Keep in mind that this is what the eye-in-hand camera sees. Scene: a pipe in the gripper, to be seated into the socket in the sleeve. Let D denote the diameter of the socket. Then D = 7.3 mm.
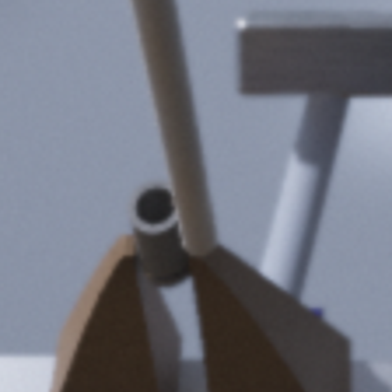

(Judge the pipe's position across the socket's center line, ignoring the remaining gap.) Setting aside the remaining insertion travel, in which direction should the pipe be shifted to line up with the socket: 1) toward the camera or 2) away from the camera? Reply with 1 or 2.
2
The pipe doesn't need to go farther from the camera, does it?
Yes, it does.
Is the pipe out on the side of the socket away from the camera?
No
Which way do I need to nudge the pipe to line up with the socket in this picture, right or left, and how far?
Left, 6.4 mm
